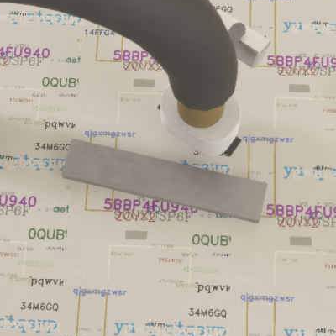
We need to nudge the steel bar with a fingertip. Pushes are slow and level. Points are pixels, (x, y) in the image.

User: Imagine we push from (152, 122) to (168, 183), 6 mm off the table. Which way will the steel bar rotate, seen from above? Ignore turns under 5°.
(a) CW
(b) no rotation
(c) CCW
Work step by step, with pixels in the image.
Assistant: In the image, it goes mostly down.
The center of mass is at (164, 180).
The push's line passes through the center of mass.
Pushing down, through the center of mass, slides it with almost no turn.
Answer: b
